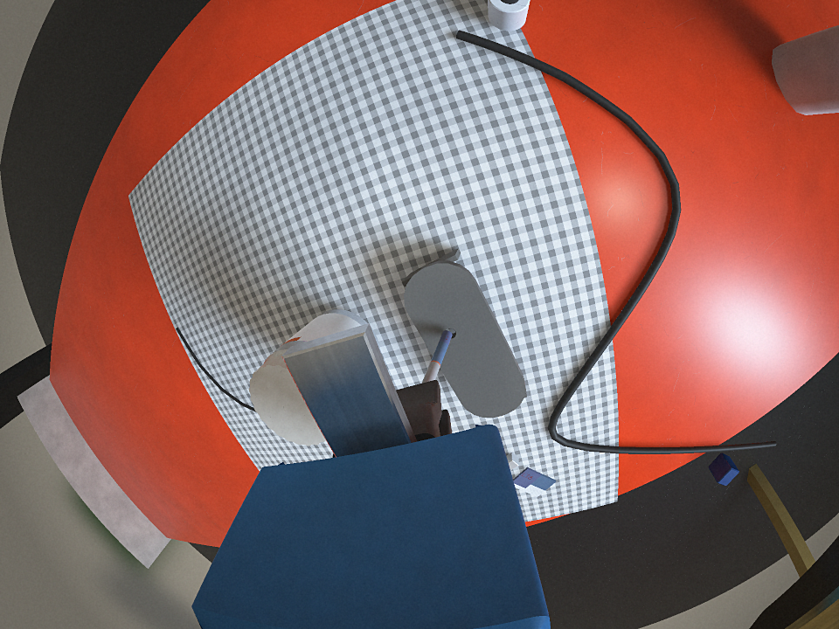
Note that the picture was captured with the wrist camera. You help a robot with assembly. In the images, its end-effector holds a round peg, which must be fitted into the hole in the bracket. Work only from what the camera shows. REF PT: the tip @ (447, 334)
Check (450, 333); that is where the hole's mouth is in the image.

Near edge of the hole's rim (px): (451, 328)
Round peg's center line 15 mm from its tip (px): (439, 354)
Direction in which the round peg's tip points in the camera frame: [0.31, -0.63, 0.71]
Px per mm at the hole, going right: 1.9
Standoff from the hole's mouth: 2.7 mm
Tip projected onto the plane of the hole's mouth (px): (447, 332)
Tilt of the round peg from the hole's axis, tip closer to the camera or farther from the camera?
Closer
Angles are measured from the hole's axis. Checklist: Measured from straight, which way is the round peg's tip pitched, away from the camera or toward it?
The tip is pitched 21.5° toward the camera.
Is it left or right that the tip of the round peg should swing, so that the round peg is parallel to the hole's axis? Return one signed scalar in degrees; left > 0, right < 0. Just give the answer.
+4.6
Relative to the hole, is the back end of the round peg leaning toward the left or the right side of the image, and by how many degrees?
Toward the left side, 4.6 degrees
